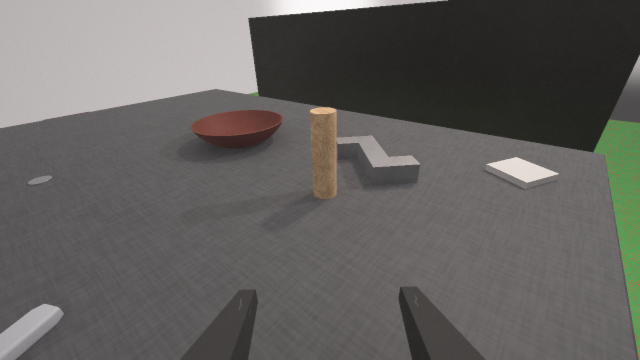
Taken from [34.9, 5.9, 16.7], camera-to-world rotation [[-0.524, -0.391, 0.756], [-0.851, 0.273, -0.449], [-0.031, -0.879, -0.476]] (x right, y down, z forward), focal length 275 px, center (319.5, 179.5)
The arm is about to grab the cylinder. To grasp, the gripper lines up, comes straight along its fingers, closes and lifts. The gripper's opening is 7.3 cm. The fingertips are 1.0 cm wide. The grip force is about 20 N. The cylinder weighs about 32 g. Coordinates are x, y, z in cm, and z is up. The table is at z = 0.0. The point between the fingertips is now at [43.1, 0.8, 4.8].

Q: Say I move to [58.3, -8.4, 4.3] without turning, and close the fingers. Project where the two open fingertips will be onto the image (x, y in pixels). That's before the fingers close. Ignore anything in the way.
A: [289, 160] and [356, 158]

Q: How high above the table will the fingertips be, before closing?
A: 4.3 cm

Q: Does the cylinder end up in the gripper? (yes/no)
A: yes

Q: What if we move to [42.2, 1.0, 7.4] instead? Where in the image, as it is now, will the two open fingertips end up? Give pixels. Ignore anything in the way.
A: [251, 271] and [417, 268]

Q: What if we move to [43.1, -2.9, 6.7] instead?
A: [317, 239] and [453, 236]
